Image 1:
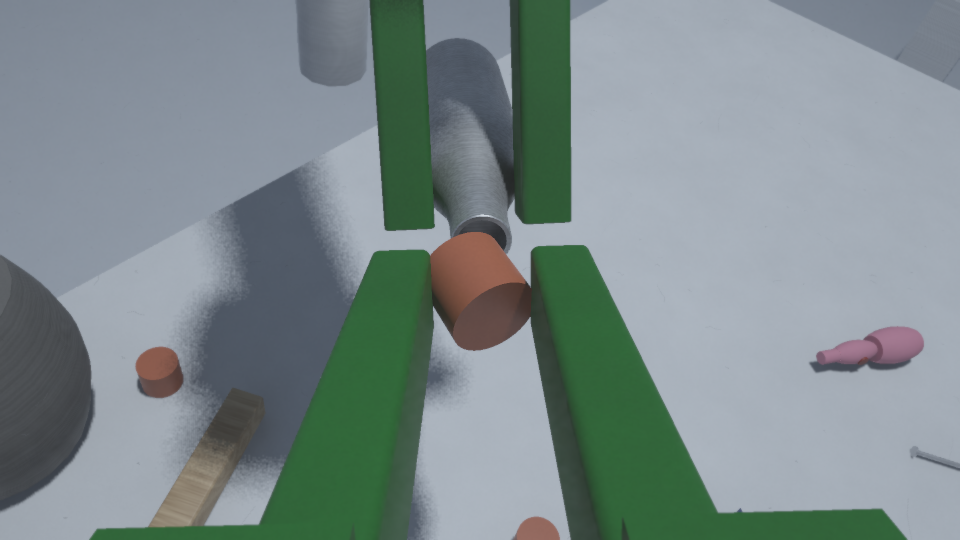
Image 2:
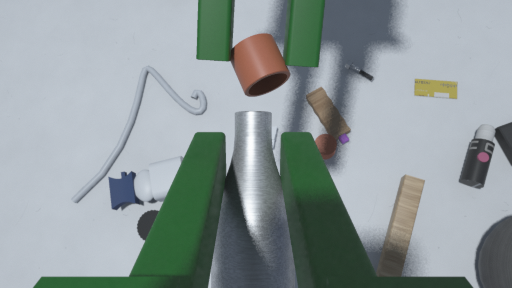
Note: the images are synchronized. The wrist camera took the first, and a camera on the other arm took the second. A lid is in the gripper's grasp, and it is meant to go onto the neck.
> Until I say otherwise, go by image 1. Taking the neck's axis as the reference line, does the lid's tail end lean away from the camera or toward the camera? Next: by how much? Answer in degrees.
15° away
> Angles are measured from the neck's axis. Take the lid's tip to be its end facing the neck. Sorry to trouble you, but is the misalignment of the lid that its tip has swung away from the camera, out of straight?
No
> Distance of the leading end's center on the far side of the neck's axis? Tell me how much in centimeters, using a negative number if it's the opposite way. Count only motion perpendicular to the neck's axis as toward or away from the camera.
-0.14
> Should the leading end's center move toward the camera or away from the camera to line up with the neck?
Away
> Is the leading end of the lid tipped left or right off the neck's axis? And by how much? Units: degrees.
21° left
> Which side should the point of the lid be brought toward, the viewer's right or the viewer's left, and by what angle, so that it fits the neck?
The viewer's right, 21°
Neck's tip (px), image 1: (481, 242)
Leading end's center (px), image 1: (459, 265)
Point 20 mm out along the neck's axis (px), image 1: (488, 288)
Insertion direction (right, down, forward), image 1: [-0.07, -0.55, 0.83]
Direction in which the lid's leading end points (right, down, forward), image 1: [-0.45, -0.64, 0.62]
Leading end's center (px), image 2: (267, 84)
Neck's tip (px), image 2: (253, 112)
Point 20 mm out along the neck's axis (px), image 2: (253, 63)
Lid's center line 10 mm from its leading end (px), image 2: (258, 63)
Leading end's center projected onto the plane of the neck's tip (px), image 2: (267, 112)
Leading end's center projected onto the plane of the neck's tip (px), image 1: (457, 240)
